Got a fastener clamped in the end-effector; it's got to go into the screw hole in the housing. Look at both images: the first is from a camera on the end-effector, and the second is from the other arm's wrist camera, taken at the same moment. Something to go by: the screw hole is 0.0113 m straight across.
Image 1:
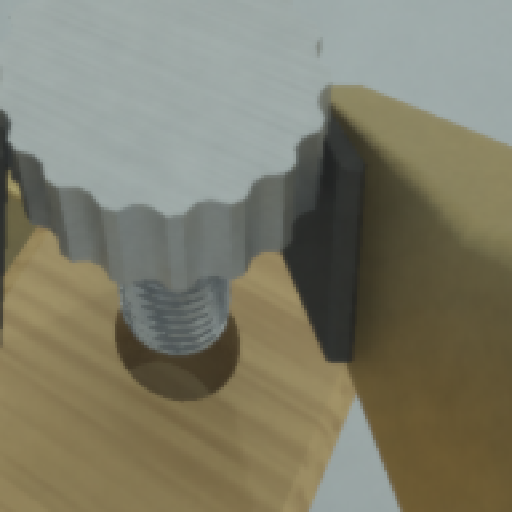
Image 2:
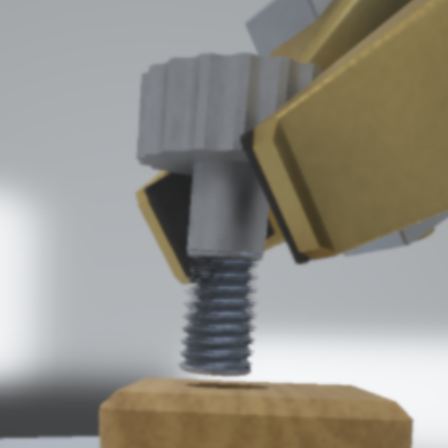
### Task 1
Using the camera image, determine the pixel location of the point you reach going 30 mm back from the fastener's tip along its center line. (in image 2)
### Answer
(236, 128)
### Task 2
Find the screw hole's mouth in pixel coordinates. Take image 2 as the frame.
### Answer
(226, 385)
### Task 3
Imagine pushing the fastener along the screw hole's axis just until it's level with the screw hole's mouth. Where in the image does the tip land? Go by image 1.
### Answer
(173, 315)
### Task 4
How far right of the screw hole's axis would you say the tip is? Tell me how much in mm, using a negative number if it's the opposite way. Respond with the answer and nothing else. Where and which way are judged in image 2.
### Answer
-2
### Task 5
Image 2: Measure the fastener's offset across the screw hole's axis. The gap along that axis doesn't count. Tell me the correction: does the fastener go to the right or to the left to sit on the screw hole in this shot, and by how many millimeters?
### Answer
To the right, 2 millimeters
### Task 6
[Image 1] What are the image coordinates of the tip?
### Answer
(175, 304)
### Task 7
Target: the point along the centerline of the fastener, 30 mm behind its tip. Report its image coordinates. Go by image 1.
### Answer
(159, 106)
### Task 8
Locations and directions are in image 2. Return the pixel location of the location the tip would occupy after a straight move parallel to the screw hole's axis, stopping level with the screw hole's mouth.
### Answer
(214, 386)
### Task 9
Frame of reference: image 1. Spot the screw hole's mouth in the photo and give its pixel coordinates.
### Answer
(177, 336)
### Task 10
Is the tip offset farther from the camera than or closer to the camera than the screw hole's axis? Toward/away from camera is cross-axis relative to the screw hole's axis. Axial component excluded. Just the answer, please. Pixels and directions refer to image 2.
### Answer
Closer
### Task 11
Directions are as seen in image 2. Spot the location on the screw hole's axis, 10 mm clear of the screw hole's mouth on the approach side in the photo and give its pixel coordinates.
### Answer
(229, 310)
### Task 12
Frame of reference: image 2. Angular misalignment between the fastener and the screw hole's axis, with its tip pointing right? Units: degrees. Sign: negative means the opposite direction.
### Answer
-3
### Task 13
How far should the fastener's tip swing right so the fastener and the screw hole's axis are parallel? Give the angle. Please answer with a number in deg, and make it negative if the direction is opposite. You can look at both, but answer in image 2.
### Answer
3
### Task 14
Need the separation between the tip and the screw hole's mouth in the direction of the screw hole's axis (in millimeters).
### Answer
2 mm
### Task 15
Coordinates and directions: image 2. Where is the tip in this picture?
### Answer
(215, 370)
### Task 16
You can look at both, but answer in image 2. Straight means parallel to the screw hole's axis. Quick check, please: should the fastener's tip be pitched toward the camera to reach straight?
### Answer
Yes
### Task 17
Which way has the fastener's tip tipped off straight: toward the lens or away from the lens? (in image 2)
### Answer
Away from the lens, by 6°.
